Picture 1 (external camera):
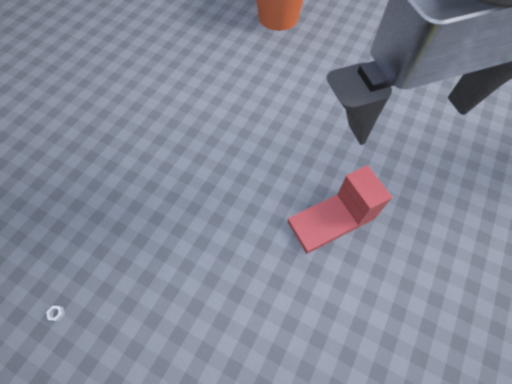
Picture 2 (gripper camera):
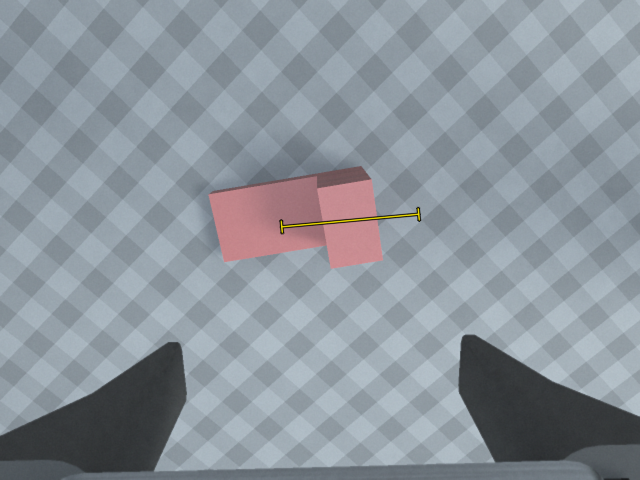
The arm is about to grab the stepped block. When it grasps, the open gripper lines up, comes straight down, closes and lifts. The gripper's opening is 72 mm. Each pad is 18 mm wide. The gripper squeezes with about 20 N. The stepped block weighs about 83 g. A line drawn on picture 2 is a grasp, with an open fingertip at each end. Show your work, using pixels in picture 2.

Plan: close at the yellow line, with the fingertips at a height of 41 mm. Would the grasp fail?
Open fingertips: (281, 226) and (418, 214)
Way in: clear.
The fingers overlap it by 15 mm from their tips.
Width at the pads: 27 mm
Once gripped, the pads press on it head-on.
Weight: about 83 g
Center of mass: (319, 214), 15 mm horizontally from the middle of where it's gripped
The pads can hold that.
Answer: No.
